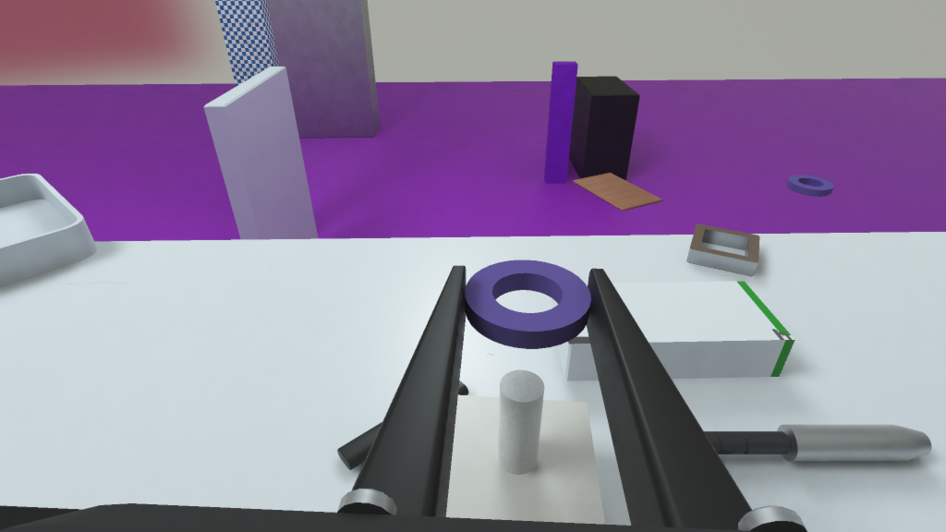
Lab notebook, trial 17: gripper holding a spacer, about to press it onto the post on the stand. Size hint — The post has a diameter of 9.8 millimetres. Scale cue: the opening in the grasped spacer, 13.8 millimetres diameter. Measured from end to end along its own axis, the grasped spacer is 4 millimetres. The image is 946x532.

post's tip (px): (522, 385)
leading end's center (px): (526, 309)
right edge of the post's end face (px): (544, 387)
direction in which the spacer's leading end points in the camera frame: [0.00, 0.85, 0.52]
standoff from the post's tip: 19.5 mm
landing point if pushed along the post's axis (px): (521, 380)
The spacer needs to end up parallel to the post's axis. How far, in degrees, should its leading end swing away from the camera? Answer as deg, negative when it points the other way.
0
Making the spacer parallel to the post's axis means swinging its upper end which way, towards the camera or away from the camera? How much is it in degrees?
0 degrees
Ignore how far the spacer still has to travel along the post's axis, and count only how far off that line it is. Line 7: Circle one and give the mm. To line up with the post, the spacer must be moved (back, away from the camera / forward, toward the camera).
Forward, toward the camera, 1.6 mm
